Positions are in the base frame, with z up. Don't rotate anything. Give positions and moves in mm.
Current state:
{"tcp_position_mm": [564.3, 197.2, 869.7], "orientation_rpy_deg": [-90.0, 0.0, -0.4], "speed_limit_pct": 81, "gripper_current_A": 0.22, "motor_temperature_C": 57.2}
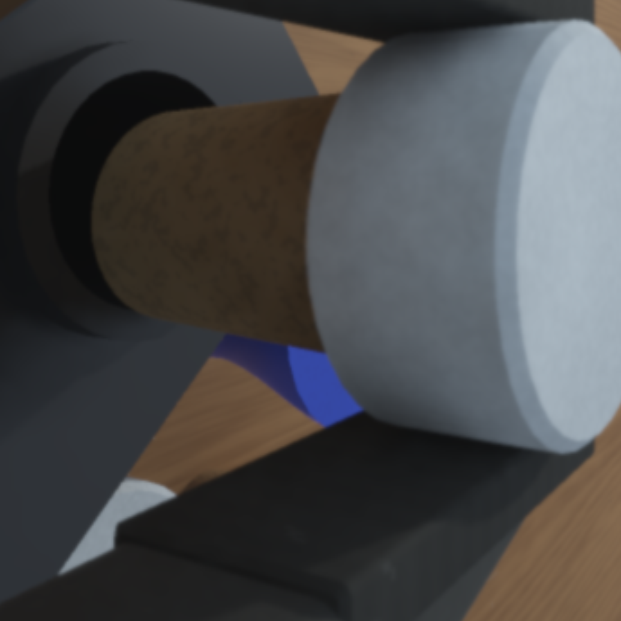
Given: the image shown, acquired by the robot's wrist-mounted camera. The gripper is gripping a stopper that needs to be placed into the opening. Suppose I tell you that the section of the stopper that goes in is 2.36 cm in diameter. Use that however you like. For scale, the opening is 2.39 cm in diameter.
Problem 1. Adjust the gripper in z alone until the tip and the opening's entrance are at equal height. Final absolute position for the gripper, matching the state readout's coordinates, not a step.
[564.3, 197.2, 868.7]
